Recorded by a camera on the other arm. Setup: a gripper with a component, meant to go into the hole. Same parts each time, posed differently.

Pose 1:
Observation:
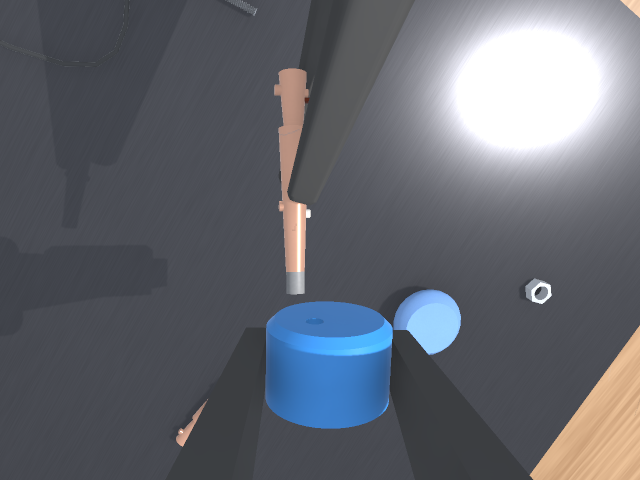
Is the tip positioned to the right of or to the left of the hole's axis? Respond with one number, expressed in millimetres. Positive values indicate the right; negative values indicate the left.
-5.7
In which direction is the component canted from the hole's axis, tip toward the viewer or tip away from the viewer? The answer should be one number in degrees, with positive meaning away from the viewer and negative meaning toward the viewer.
-11
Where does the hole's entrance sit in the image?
(314, 321)
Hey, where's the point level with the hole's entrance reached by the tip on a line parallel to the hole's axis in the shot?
(295, 322)

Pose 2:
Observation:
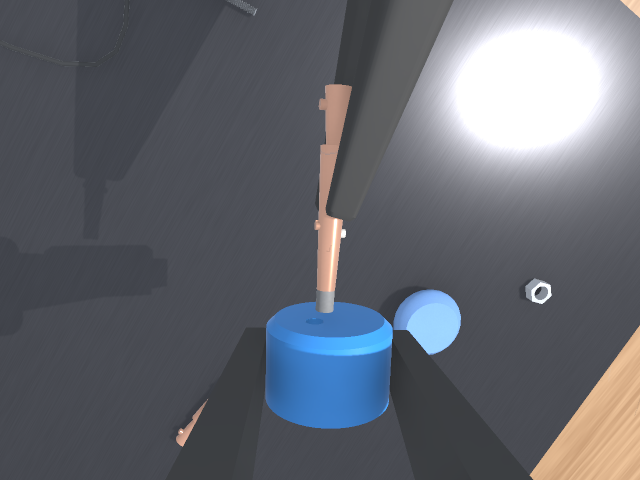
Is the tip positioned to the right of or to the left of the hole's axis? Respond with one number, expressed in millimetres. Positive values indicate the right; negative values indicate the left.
2.8
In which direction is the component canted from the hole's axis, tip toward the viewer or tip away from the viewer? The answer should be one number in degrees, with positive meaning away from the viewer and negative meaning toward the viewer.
-3
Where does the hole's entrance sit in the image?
(314, 321)
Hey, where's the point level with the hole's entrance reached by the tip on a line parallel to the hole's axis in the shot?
(324, 320)

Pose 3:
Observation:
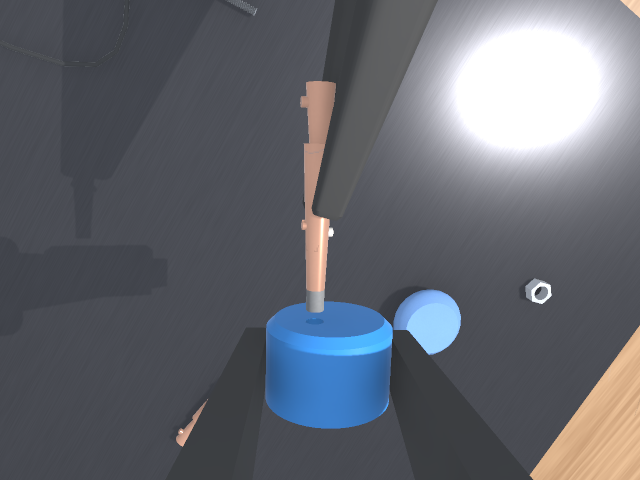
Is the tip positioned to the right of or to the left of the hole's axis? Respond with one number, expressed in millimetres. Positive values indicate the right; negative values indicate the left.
0.0
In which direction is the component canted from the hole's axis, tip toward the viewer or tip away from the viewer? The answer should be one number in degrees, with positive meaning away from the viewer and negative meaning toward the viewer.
0
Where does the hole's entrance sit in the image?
(314, 321)
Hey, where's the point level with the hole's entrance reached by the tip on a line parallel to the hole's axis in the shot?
(314, 321)
